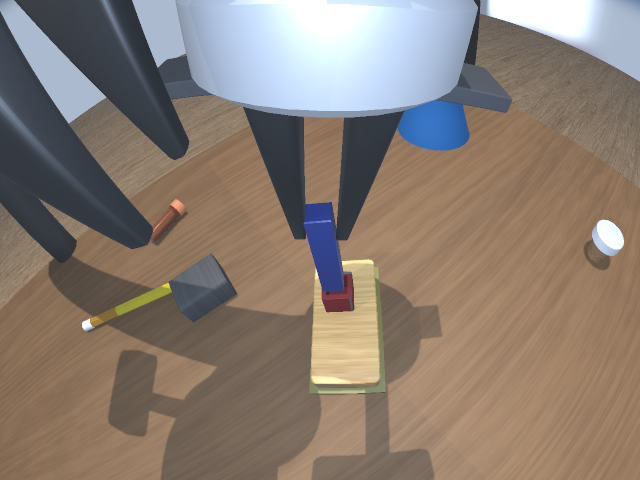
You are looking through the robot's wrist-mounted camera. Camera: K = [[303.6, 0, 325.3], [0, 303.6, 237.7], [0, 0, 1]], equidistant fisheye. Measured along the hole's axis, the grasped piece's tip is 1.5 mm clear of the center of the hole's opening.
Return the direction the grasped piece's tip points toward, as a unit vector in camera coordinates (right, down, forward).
[0.14, 0.64, 0.76]
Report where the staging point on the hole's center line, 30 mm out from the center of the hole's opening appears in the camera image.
(331, 259)
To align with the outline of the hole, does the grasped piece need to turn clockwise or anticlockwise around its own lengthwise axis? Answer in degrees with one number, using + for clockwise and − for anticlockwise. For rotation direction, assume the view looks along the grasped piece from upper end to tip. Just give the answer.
+1
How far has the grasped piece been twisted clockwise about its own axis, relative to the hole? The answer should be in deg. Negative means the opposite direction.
-1
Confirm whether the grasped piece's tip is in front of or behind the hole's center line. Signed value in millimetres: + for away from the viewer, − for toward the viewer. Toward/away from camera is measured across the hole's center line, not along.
+1.3
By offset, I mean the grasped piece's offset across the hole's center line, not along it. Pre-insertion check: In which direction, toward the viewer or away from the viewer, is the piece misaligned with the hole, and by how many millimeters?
Away from the viewer, 1.3 mm
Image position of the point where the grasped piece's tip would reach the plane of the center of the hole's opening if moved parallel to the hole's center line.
(333, 283)
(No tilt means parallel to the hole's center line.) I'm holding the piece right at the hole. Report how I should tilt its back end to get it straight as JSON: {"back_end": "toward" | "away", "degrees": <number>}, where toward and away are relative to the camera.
{"back_end": "toward", "degrees": 3}
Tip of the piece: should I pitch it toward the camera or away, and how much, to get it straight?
Away, 3°
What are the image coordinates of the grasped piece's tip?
(333, 282)
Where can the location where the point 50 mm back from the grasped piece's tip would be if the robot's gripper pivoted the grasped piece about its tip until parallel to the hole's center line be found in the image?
(321, 234)
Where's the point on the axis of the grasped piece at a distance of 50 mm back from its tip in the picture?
(322, 231)
